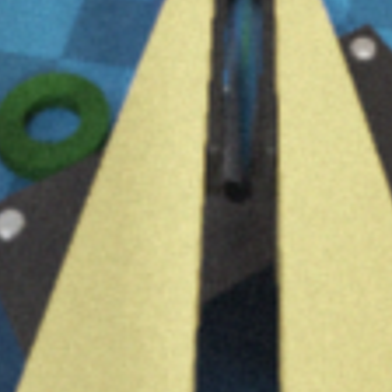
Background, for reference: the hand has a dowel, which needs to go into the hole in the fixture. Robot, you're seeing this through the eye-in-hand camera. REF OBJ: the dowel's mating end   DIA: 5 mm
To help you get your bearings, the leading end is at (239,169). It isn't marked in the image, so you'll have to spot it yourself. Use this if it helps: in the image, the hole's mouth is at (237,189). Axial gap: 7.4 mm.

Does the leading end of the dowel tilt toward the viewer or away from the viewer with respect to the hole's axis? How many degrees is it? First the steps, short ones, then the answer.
Leading end at (239,169)
30 mm back along its center line: (243,34)
If it were straight, that would be at (243,34)
The difference has a component of 0.0 px toward the viewer
At about 5.0 px/mm, that's 0.0 / 5.0 = 0.0 mm
Its back end leans asin(0.0 / 30) = 0° that way
=> 0 deg
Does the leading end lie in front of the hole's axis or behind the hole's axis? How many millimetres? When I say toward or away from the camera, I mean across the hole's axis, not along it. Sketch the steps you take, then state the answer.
Leading end at (239,169), hole at (237,189)
Gap along the axis ≈ 7.4 mm
Pushed straight in, it lands at (238,199)
Its miss has a component of 10.5 px toward the viewer
Scale that way ≈ 5.32 px/mm
Offset = 10.5 / 5.32 = 2.0 mm
=> in front, 2.0 mm
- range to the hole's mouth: 19.8 cm
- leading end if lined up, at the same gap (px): (238,159)
